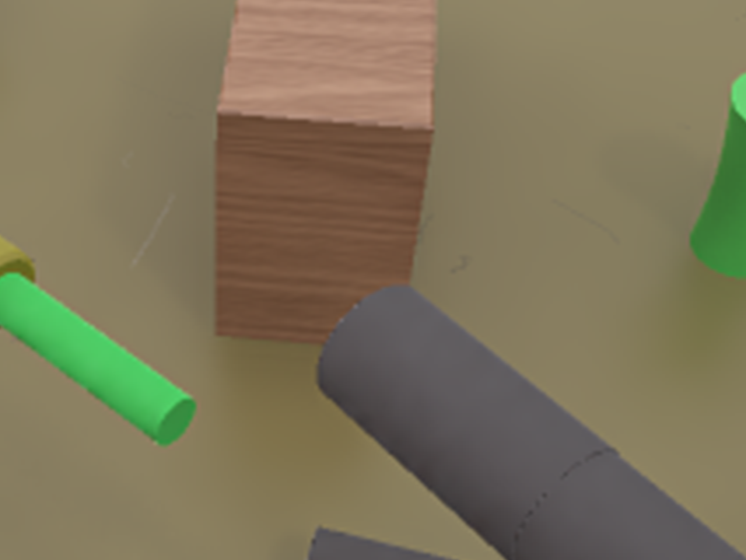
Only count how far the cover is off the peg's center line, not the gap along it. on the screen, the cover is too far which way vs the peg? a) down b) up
b
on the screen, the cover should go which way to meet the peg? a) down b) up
a
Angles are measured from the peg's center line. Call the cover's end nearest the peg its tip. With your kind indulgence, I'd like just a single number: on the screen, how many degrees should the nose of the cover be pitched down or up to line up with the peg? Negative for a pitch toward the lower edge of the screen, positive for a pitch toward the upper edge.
-7°
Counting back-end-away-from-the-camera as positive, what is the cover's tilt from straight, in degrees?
-8 degrees
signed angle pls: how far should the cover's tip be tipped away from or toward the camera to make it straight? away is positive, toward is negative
-8°
